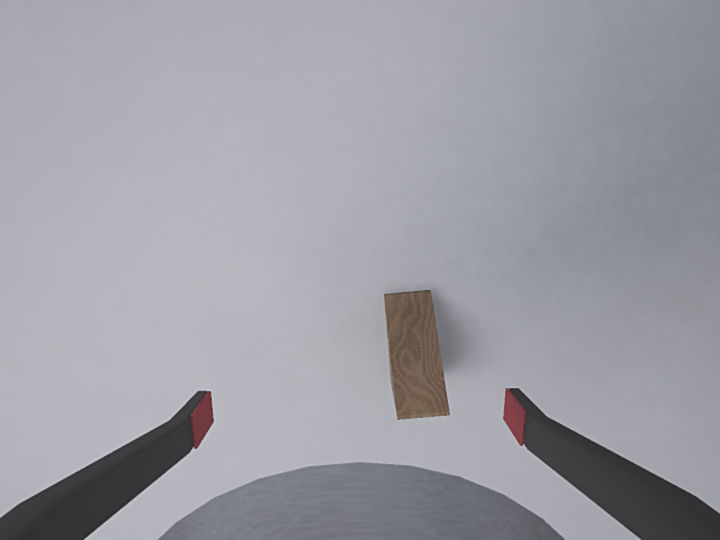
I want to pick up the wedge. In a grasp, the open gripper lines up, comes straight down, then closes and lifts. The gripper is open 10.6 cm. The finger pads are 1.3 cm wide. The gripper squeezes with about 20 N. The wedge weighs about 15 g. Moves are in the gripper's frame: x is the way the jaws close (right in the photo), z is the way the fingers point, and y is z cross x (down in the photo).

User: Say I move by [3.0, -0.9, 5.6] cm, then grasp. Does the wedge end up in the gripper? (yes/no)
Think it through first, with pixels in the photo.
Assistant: Open fingertips: [311, 327] and [521, 325]
Their height above the table: 1.4 cm
Way in: clear.
The fingers overlap it by 0.3 cm from their tips.
Width at the pads: 2.4 cm
Once gripped, the pads press on it head-on.
Weight: about 15 g
Center of mass: [413, 359], 1.4 cm horizontally from the middle of where it's gripped
The pads can hold that.
Answer: yes

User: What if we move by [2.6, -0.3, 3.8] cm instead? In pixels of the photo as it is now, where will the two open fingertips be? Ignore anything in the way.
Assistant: [300, 353] and [529, 351]

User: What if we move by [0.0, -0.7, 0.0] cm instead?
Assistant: [211, 388] and [505, 386]
